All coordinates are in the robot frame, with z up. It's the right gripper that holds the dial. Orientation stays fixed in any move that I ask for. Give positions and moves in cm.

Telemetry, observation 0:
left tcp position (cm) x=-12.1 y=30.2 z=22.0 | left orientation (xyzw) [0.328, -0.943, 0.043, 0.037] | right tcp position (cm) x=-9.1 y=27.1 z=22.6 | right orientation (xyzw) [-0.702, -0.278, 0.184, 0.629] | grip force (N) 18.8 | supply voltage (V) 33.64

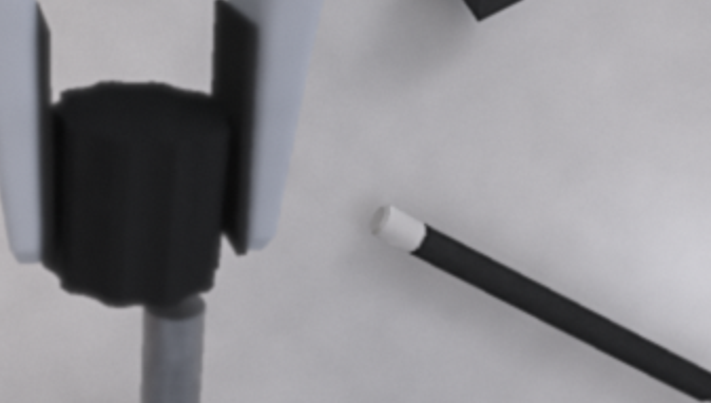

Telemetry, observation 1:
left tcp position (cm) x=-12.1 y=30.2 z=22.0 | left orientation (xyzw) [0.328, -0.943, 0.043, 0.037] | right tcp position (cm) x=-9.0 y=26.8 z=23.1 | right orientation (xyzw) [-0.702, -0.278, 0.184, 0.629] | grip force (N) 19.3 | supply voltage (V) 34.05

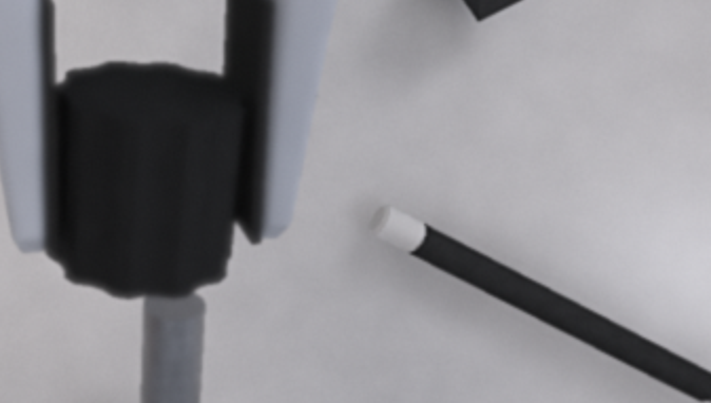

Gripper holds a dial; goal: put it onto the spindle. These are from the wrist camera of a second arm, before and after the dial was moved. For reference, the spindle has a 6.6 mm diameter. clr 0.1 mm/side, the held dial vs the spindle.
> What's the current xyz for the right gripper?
x=-9.0 y=26.8 z=23.1
